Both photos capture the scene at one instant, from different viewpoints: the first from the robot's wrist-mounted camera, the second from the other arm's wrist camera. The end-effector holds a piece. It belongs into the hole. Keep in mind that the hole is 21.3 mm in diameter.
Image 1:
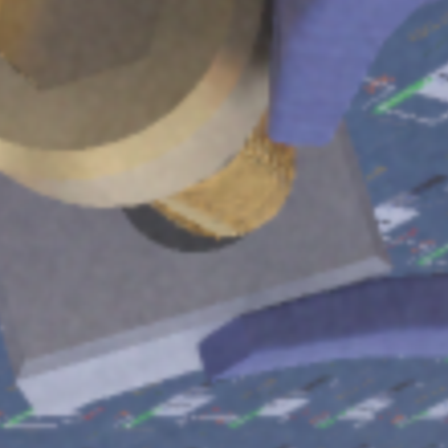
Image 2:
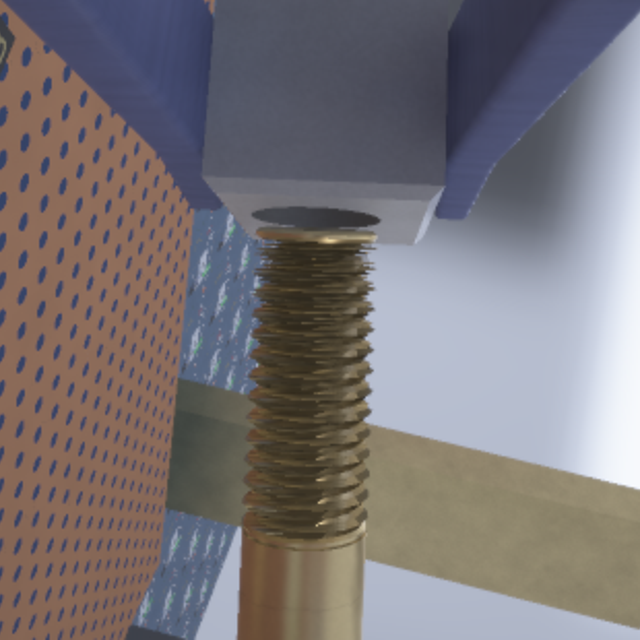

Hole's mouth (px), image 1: (194, 172)
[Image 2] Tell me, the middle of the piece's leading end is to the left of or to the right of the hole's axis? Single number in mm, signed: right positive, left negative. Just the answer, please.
0.2
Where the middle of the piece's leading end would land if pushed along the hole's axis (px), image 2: (317, 214)
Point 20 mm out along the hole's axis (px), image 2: (309, 343)
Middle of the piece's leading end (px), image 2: (316, 229)
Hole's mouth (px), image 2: (316, 218)
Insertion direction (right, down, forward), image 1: [-0.04, 0.26, 0.96]
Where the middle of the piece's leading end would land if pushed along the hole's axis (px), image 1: (221, 167)
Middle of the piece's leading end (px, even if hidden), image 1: (222, 163)
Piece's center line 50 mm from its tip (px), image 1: (161, 92)
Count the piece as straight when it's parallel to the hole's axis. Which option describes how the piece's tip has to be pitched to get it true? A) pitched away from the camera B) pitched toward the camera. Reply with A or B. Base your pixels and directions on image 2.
A
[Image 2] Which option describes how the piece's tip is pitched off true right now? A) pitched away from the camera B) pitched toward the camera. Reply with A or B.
B
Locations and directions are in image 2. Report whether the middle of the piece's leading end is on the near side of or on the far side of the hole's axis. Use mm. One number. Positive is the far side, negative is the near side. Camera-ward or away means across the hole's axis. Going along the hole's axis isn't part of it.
-3.7
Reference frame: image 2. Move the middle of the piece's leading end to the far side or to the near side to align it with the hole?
Far side
